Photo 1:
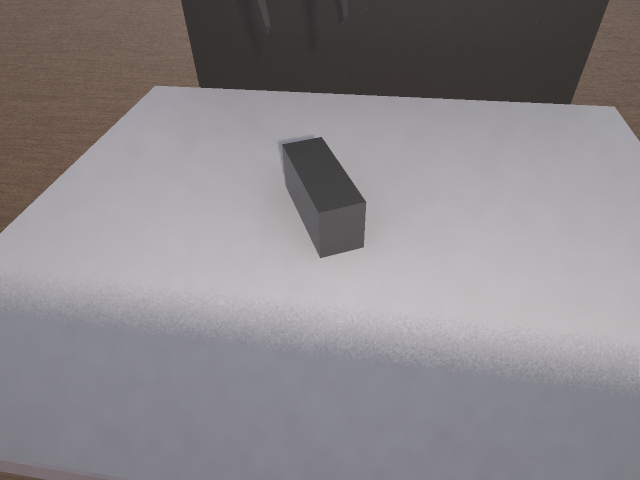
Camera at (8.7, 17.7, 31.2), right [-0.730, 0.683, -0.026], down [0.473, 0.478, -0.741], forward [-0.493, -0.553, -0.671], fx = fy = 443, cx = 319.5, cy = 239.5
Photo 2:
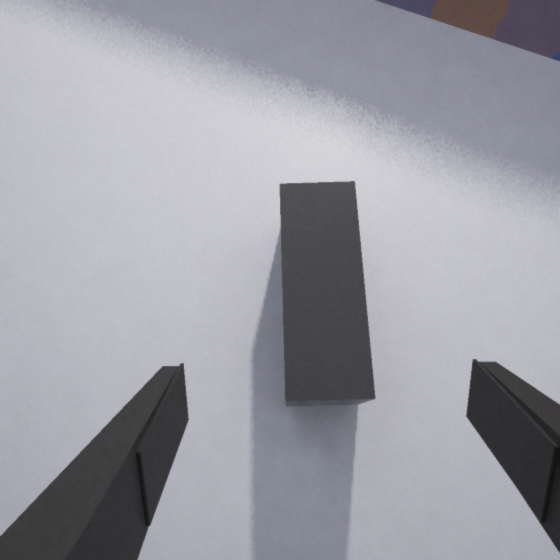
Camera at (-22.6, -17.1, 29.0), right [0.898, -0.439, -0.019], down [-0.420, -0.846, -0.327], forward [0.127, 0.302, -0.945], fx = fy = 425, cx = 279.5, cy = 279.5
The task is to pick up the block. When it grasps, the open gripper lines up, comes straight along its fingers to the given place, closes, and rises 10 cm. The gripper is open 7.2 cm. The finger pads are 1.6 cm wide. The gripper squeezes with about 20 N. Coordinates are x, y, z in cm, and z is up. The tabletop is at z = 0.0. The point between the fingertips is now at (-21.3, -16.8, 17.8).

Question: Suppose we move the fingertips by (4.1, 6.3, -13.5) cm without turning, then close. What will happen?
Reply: It's held firmly, and lifts cleanly.

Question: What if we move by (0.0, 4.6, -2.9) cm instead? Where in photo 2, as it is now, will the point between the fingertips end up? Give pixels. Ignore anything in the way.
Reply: (258, 275)

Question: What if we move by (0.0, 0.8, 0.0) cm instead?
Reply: (312, 360)

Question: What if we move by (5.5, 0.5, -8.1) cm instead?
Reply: (413, 339)

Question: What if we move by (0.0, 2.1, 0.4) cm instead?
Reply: (290, 314)

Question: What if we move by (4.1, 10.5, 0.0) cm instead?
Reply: (287, 51)

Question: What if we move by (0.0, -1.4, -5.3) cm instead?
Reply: (333, 438)

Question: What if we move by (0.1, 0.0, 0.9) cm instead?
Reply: (335, 384)

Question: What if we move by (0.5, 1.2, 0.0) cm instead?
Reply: (323, 340)
